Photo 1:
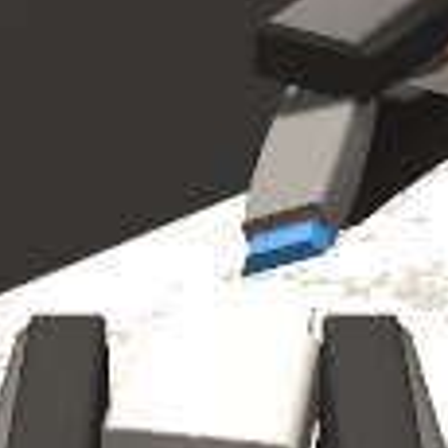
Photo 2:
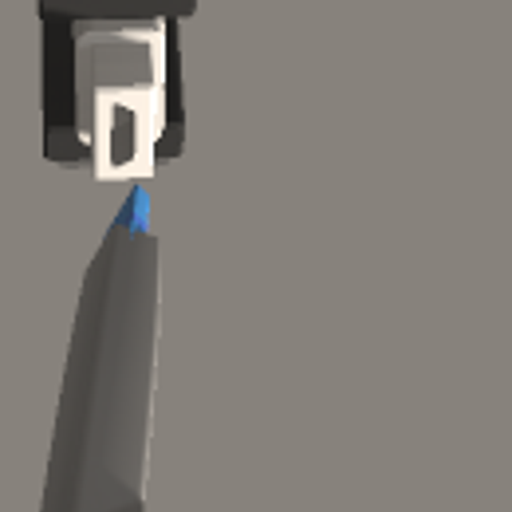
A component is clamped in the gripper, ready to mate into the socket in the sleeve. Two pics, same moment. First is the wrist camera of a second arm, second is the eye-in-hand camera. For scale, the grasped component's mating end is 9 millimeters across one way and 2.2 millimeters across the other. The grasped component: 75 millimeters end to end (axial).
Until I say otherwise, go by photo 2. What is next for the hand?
Tilt the component's rear end 8 degrees right, pivoting on its tip. Turn it 21 degrees counterclockwise, as seen from its rear end. Shift the component 2 mm away from the camera. Then guide it straight in.
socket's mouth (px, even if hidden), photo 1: (242, 324)
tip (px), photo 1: (280, 257)
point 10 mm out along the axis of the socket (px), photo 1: (258, 270)
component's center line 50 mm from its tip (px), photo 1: (328, 109)
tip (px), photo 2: (128, 213)
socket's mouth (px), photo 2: (123, 136)
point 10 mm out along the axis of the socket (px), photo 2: (127, 203)
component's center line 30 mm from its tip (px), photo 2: (97, 454)
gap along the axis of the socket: 13 mm
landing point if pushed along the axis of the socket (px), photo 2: (123, 124)
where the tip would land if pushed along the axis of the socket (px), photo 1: (261, 326)
